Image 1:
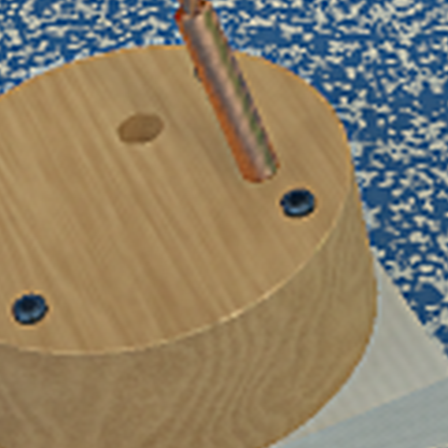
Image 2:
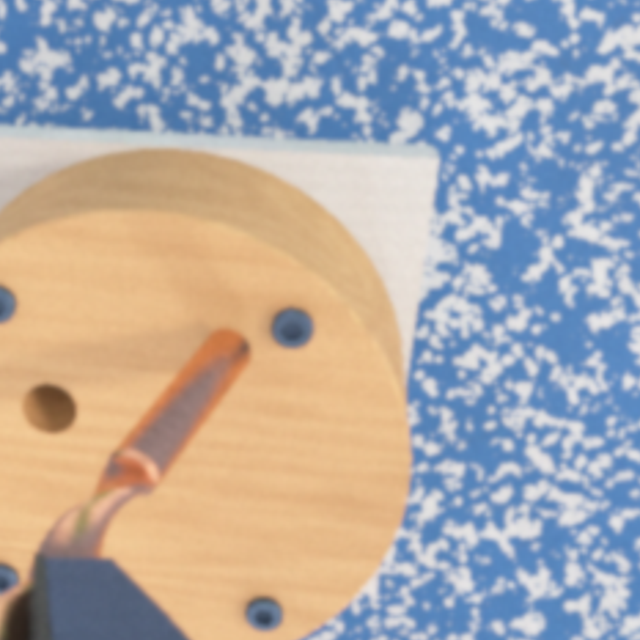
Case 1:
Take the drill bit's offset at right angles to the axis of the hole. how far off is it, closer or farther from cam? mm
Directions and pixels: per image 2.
closer, 20.7 mm
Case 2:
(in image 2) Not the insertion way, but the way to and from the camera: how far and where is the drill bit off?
20.7 mm too close to the camera
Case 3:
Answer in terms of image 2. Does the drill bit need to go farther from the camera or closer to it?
Farther from the camera, by 20.7 mm.
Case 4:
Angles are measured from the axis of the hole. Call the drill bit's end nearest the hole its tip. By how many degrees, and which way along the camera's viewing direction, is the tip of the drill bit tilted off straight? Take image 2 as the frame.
10° toward the camera
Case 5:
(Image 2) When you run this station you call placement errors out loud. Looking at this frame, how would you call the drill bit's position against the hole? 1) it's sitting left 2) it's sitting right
2
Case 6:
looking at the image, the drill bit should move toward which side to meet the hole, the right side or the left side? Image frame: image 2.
the left side
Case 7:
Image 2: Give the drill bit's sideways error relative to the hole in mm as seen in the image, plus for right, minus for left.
+22.6 mm
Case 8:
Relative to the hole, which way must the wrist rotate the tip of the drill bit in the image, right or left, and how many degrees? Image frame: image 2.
Left, 14 degrees
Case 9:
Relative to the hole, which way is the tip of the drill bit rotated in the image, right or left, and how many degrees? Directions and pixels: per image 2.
Right, 14 degrees
